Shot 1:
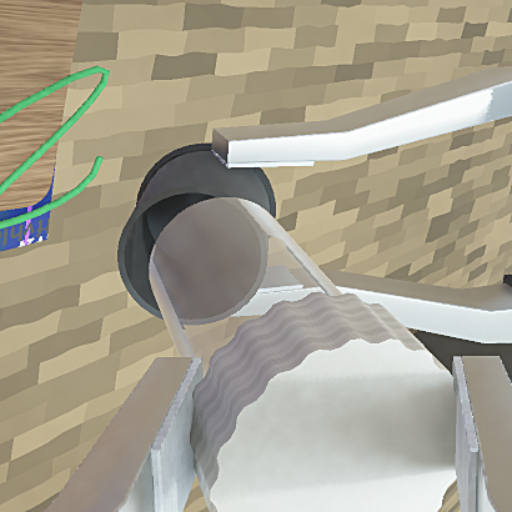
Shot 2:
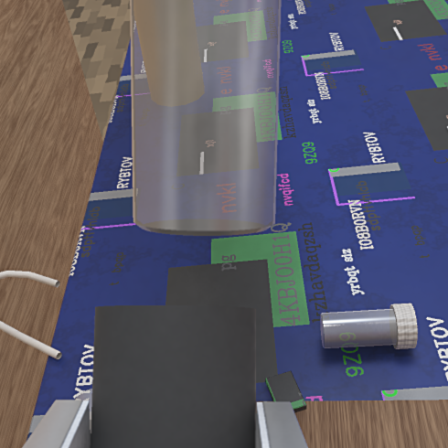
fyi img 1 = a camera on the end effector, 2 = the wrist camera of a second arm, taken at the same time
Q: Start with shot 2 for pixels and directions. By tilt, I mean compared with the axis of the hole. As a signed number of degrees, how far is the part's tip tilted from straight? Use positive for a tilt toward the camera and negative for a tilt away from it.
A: -17°

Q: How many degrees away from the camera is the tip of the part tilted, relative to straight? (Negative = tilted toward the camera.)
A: 17°

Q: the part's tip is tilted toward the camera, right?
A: no

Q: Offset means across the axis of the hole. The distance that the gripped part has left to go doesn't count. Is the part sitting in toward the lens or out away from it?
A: in

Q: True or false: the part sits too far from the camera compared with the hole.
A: False

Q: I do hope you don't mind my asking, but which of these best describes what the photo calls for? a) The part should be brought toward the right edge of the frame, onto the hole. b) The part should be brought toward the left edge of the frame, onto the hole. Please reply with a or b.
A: b

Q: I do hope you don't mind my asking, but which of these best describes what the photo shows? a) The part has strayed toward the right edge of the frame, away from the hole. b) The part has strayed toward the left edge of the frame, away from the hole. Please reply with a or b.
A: a
